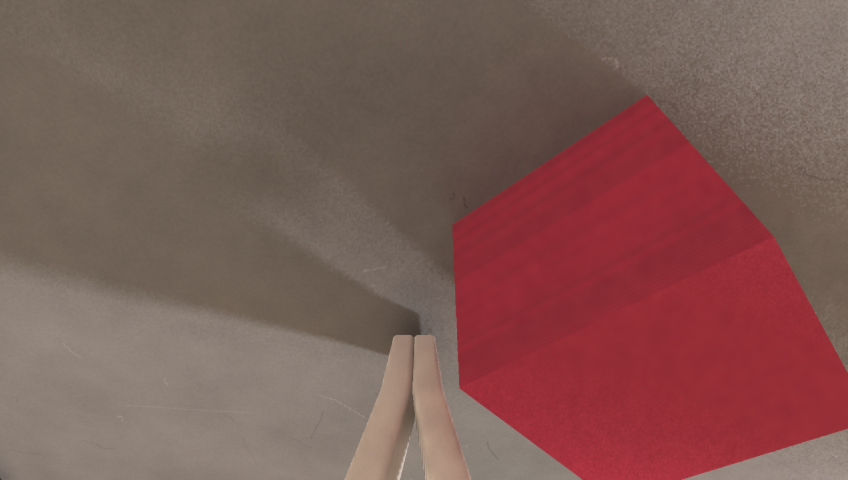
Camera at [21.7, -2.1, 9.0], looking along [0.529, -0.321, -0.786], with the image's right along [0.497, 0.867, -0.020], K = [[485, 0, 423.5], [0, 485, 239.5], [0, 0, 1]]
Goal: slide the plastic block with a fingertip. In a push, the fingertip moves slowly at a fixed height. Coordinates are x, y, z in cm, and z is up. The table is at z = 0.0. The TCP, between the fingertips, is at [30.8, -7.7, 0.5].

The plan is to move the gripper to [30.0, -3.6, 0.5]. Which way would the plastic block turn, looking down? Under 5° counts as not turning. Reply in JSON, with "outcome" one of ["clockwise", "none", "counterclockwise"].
{"outcome": "none"}

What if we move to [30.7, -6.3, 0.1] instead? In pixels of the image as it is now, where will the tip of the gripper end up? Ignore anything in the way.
[457, 322]

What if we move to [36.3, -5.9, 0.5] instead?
[549, 433]
